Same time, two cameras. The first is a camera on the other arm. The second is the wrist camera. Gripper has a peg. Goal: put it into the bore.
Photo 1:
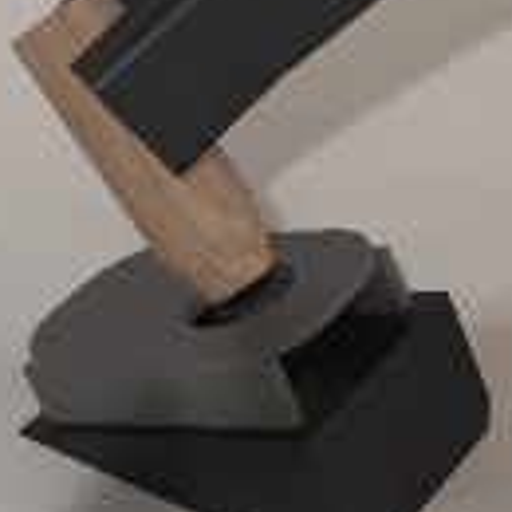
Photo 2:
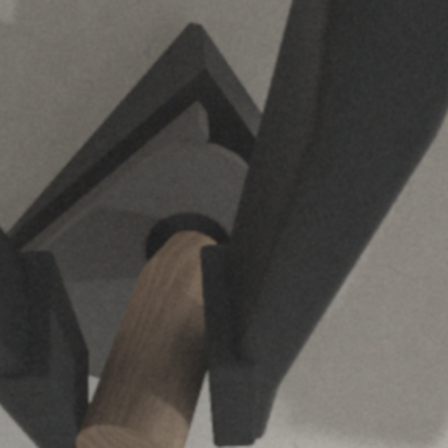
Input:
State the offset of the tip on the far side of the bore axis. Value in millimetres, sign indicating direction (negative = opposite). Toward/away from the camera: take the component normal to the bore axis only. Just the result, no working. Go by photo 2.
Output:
-1.4

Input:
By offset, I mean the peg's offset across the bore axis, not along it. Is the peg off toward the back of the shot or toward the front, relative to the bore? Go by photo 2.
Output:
Toward the front

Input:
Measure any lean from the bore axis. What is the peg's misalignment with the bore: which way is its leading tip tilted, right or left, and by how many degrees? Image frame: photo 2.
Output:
Right, 16 degrees

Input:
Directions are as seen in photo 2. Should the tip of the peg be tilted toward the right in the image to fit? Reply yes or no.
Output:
no

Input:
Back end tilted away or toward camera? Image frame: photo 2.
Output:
away

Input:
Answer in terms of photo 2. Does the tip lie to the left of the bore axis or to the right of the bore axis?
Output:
Right

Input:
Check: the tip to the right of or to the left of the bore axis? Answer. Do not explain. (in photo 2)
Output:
Right
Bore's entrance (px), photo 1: (238, 294)
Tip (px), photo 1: (242, 282)
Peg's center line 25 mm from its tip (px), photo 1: (159, 159)
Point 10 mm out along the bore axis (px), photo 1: (215, 243)
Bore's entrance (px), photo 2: (189, 256)
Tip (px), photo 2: (195, 256)
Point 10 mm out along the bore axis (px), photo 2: (190, 283)
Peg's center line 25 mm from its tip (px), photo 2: (167, 340)
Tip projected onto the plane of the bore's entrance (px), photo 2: (195, 250)
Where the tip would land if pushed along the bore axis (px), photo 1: (247, 293)

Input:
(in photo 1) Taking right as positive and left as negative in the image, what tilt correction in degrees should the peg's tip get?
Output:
-10°

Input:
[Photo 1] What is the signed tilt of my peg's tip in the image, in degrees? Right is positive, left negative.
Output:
10°
